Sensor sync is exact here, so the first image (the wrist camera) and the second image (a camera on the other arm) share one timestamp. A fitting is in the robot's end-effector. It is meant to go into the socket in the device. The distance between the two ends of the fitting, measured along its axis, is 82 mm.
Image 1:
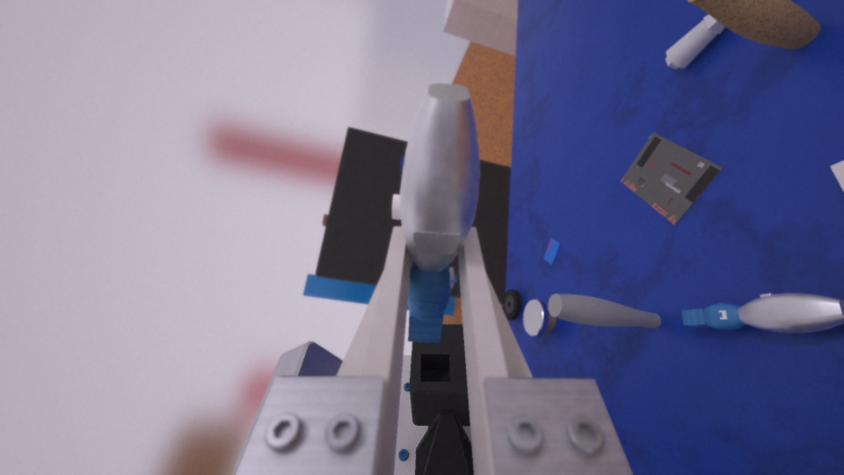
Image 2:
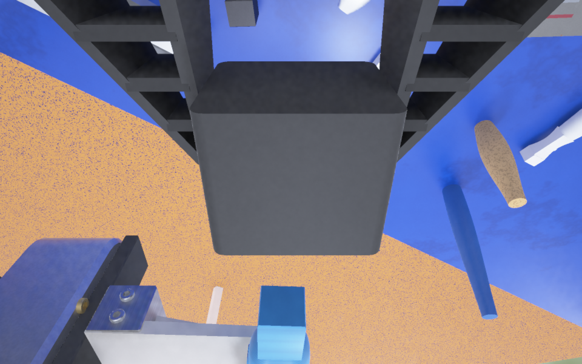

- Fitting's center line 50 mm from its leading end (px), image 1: (435, 221)
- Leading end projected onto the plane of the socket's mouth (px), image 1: (425, 361)
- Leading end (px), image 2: (282, 305)
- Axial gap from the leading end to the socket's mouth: 21.5 mm
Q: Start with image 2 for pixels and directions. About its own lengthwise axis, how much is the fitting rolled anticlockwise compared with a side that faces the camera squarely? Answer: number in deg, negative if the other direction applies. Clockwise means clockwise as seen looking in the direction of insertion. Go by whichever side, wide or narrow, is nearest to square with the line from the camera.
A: -2
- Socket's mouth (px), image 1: (435, 367)
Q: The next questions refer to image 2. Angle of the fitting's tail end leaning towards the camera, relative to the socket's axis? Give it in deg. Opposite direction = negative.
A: -5
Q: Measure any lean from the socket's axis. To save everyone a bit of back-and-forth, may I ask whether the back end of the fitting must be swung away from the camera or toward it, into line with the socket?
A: Toward
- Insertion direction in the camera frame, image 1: [0.00, 0.78, 0.63]
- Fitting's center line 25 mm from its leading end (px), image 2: (279, 355)
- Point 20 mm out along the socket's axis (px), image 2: (272, 286)
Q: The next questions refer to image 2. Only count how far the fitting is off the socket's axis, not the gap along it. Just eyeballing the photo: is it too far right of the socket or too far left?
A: It's too far right.
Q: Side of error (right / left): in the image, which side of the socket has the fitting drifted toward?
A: Right
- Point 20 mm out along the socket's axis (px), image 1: (435, 337)
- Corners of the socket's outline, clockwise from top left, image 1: (421, 354), (449, 354), (450, 381), (420, 381)
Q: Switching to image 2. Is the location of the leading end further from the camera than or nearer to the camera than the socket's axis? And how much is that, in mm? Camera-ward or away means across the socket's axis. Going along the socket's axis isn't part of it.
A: Nearer, 4.4 mm
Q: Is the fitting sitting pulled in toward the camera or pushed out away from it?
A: Pulled in toward the camera, 4.4 mm.
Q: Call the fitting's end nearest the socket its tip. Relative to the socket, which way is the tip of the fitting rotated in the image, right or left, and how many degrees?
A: Right, 3 degrees
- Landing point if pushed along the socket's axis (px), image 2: (280, 237)
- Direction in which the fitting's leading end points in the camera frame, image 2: [0.05, -0.78, -0.62]
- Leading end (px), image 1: (424, 329)
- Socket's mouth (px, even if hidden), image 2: (269, 223)
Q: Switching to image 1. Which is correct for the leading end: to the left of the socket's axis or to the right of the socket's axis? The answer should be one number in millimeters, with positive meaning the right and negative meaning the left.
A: -4.2
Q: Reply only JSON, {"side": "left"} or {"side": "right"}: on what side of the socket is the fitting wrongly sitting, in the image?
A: {"side": "left"}
